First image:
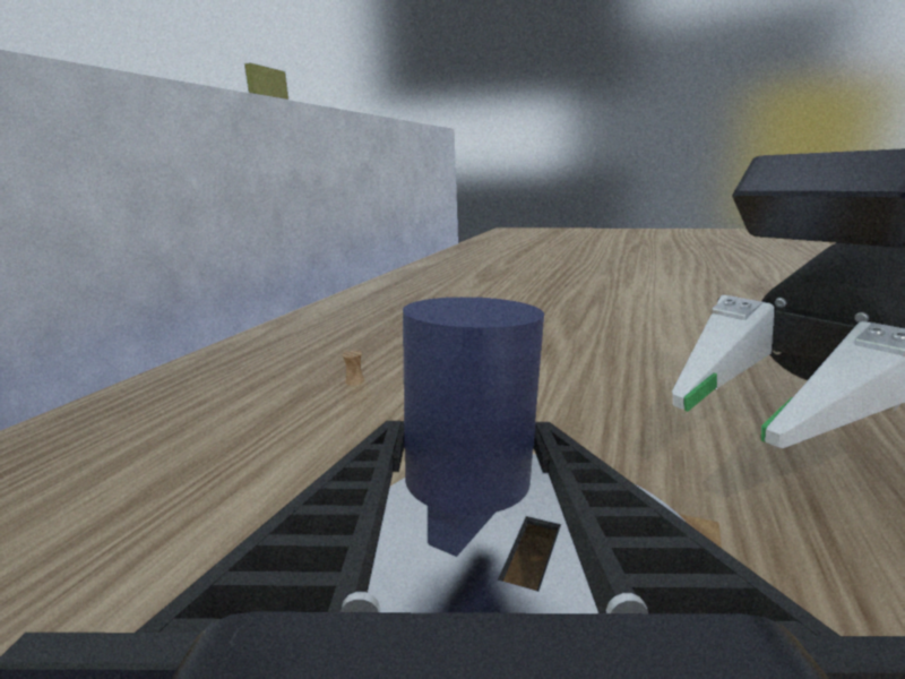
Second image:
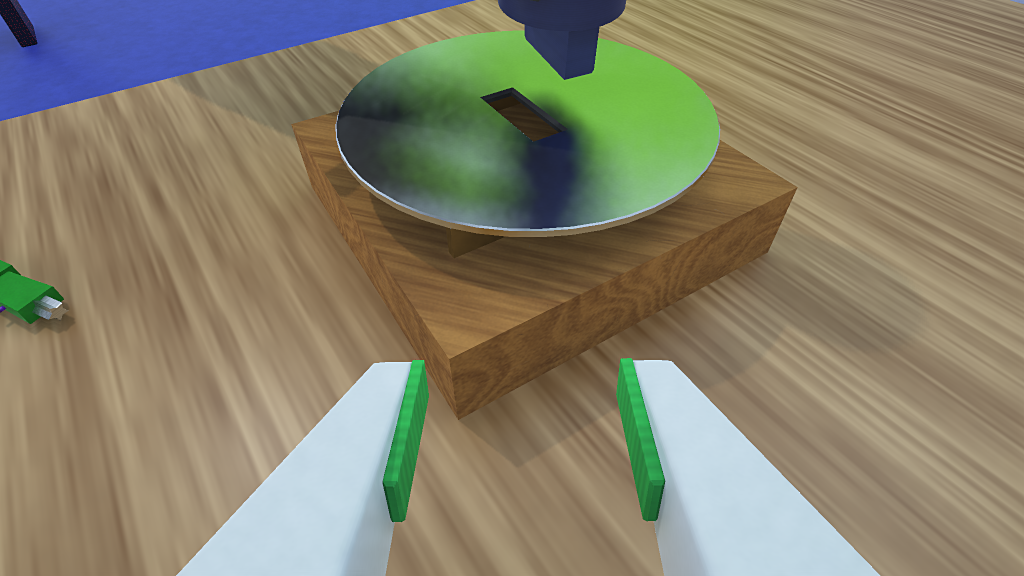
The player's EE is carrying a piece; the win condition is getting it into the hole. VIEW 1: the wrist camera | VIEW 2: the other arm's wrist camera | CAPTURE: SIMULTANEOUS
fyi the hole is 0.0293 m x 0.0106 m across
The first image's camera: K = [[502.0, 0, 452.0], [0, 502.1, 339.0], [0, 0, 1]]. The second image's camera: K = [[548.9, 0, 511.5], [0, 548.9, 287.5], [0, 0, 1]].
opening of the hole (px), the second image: [522, 112]
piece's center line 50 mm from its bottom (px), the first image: [470, 375]
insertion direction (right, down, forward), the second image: [0.00, 0.68, 0.73]
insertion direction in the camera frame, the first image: [0.04, 0.95, 0.32]
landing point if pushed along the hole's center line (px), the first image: [466, 553]
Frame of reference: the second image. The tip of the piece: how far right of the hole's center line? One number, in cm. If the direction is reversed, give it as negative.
1.0
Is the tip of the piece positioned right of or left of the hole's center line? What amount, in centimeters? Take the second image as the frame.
right, 1.0 cm
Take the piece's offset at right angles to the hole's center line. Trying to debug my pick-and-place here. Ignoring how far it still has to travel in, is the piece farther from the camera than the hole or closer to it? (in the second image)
Farther
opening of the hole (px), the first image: [531, 550]
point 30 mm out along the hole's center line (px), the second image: [523, 11]
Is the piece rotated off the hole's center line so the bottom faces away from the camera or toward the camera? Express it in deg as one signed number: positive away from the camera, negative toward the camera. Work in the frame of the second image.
4.4
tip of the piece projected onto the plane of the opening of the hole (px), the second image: [555, 85]
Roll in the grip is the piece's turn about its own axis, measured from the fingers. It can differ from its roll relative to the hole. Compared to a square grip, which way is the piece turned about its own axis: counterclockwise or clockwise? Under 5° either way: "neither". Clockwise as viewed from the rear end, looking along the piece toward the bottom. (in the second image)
clockwise
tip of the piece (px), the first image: [465, 526]
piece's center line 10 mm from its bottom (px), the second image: [559, 24]
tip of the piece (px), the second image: [557, 55]
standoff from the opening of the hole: 1.0 cm
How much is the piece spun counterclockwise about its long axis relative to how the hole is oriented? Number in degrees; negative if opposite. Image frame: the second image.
-7.7
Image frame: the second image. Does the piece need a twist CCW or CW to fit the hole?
It needs a 7.7° twist CCW.
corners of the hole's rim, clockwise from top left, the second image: [484, 97], [511, 89], [563, 128], [534, 139]
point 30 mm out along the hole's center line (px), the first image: [533, 468]
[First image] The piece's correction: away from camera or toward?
Away from the camera.
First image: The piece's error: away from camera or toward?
Toward the camera.
